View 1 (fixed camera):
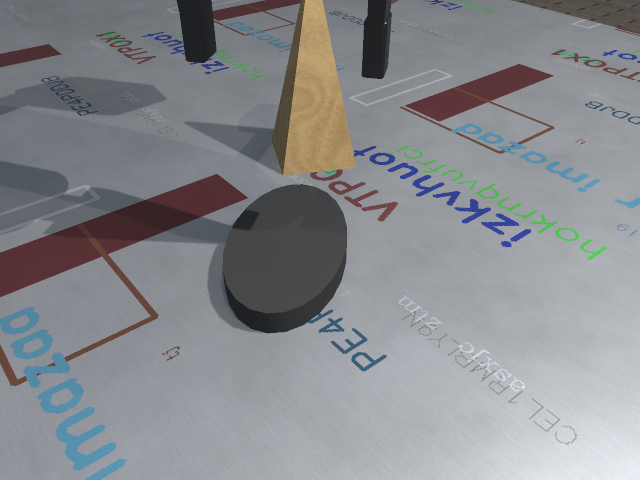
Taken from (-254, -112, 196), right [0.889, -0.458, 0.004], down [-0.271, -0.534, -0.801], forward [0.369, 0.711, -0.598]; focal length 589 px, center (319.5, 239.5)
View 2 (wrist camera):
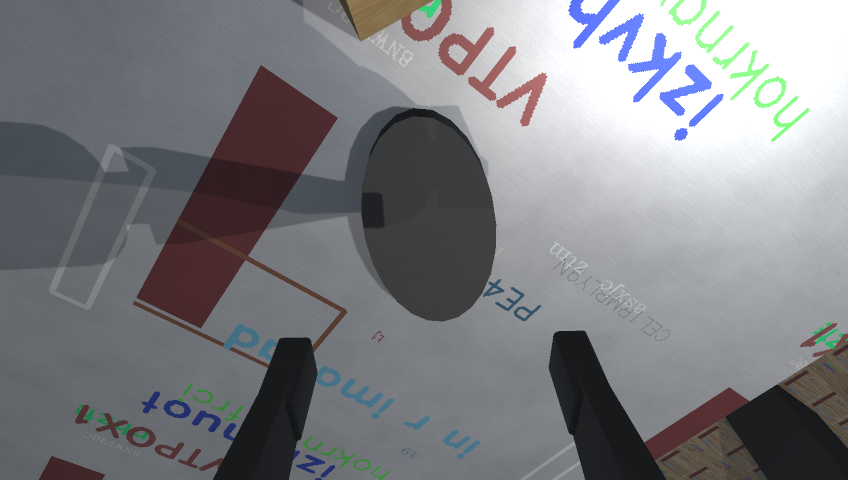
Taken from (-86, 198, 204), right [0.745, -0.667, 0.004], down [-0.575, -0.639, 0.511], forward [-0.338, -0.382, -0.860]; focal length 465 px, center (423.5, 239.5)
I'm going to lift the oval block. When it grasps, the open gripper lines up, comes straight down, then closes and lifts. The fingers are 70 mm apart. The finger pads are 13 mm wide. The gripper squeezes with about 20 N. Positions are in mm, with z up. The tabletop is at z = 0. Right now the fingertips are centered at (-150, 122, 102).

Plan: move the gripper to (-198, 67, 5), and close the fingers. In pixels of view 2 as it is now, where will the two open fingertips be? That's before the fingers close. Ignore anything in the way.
(365, 325) and (491, 322)

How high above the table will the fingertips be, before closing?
5 mm

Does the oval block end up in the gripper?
No

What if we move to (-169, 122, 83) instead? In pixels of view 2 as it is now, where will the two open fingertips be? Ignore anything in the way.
(290, 342) and (492, 337)

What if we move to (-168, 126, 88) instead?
(279, 345) and (489, 340)

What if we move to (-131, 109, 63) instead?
(396, 271) and (588, 266)

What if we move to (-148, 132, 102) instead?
(293, 334) and (537, 329)
